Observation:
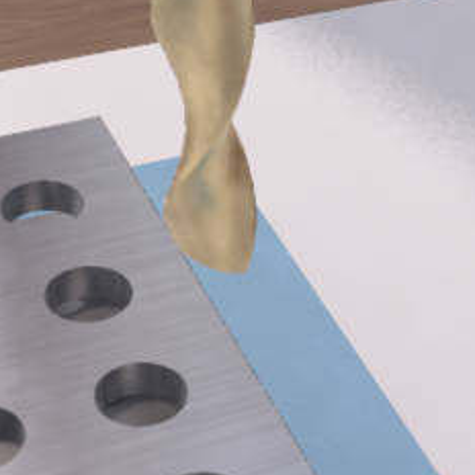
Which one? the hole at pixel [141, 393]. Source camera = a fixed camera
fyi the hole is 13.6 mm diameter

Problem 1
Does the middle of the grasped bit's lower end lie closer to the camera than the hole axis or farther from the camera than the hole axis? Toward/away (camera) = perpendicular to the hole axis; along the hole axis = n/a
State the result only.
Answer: Closer

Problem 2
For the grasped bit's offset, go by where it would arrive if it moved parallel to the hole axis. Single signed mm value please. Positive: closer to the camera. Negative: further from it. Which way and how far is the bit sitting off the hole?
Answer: 2.2

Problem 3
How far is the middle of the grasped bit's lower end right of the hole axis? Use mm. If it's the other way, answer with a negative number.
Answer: 10.2

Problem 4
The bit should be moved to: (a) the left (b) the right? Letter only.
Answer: a

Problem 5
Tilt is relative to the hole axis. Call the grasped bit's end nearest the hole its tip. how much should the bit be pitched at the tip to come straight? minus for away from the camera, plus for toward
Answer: +4°

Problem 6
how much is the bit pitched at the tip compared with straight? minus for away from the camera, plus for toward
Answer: -4°

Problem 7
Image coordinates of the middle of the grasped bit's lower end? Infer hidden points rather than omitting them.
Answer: (211, 251)

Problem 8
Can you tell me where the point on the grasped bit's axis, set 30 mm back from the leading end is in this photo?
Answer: (204, 69)

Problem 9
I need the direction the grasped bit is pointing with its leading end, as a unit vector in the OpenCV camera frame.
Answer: [-0.03, 0.70, 0.71]

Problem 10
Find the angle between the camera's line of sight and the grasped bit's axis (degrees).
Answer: 47°

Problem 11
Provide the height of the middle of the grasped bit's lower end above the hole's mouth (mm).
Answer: 27.7 mm

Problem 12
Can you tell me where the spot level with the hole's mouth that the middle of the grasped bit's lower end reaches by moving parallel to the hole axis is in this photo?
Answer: (212, 402)

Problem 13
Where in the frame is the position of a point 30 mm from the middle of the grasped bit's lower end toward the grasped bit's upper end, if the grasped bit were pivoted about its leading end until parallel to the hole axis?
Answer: (209, 59)
